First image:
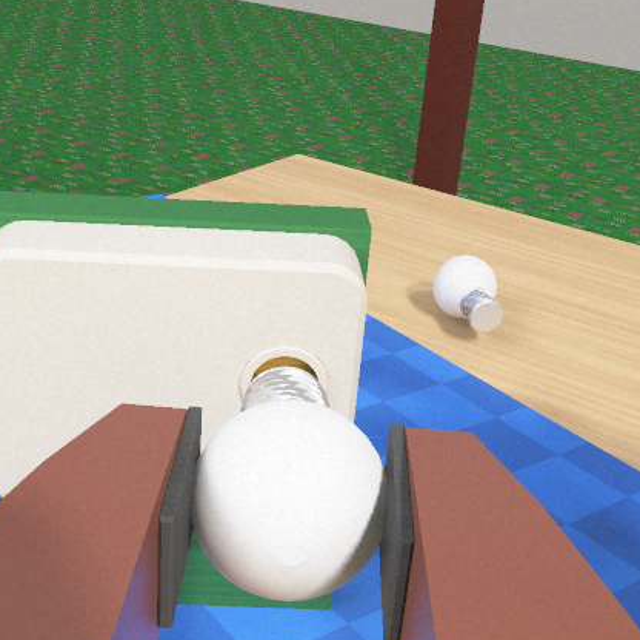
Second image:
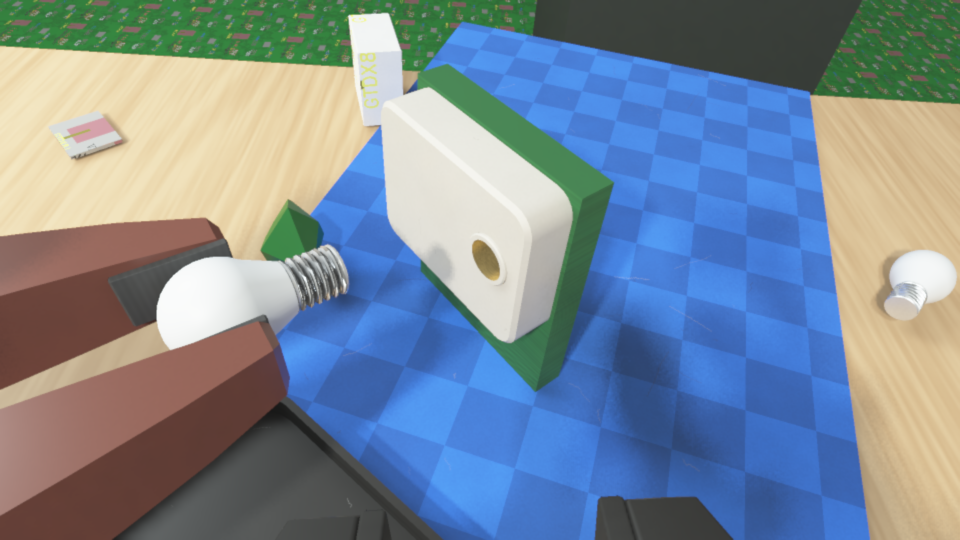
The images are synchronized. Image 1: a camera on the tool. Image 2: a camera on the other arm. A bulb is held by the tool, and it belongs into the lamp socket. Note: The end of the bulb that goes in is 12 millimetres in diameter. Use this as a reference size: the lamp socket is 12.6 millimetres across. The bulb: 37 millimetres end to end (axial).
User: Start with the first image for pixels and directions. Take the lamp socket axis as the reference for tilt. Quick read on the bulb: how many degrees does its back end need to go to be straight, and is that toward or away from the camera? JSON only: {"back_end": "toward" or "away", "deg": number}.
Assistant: {"back_end": "away", "deg": 5}
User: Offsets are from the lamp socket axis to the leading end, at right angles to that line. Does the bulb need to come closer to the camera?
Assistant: No.
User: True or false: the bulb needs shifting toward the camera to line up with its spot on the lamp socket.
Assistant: False
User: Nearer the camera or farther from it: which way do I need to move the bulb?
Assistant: Farther from it.
